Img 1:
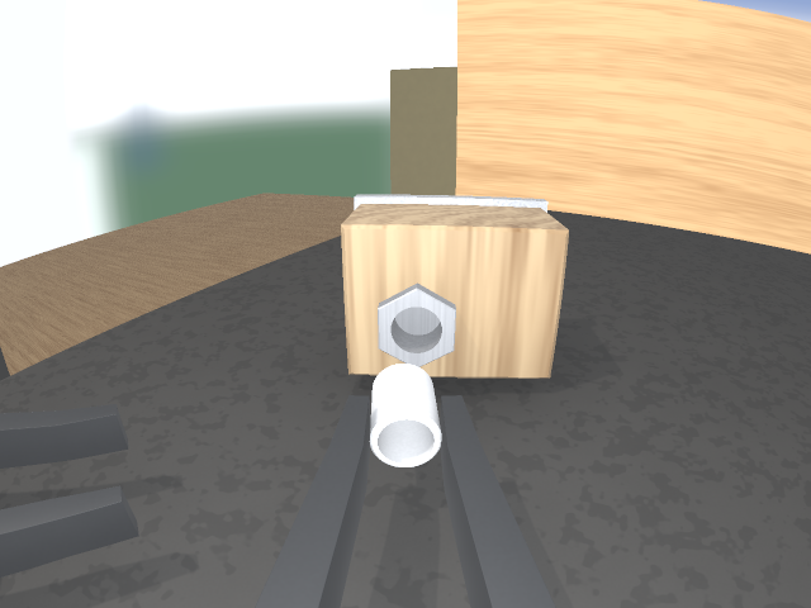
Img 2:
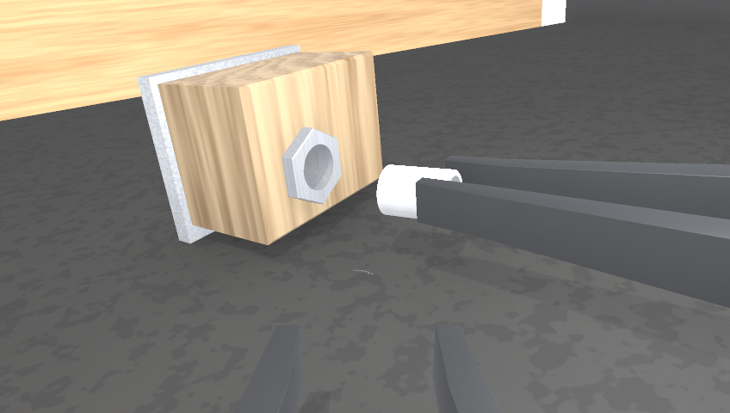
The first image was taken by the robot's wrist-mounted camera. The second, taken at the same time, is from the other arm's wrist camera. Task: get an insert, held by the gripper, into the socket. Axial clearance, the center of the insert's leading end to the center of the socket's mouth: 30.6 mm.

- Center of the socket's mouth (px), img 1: (416, 330)
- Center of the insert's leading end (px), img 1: (402, 390)
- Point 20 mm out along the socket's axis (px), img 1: (413, 360)
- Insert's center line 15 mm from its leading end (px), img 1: (404, 423)
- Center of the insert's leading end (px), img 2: (388, 189)
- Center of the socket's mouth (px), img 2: (319, 167)
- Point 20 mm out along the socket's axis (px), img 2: (365, 174)
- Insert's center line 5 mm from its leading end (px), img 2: (402, 191)
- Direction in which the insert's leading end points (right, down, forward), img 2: [-0.87, -0.11, 0.48]
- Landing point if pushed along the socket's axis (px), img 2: (316, 178)
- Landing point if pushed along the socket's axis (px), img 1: (409, 339)

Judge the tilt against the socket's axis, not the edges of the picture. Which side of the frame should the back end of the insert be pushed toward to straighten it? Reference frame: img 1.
Left

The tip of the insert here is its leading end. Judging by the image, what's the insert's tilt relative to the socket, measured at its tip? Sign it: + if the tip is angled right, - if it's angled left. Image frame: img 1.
-5.4°

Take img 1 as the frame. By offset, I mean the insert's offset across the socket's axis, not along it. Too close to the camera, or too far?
Too far.

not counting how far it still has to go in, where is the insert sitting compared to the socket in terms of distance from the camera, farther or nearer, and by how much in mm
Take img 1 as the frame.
farther, 3.4 mm

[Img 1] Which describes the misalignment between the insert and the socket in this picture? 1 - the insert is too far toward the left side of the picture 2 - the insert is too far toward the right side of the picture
1
